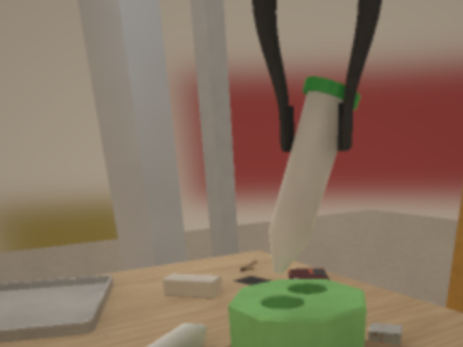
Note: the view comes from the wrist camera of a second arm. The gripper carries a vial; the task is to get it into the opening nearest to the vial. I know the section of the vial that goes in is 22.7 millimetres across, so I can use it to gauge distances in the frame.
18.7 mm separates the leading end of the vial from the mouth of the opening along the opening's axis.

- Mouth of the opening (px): (283, 301)
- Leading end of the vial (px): (277, 272)
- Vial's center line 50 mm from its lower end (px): (305, 181)
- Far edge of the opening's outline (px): (282, 295)
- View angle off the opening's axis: 72°
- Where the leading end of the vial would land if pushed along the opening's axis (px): (278, 304)
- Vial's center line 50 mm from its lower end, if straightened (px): (275, 176)
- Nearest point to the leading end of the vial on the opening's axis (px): (282, 270)
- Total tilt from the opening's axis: 19°
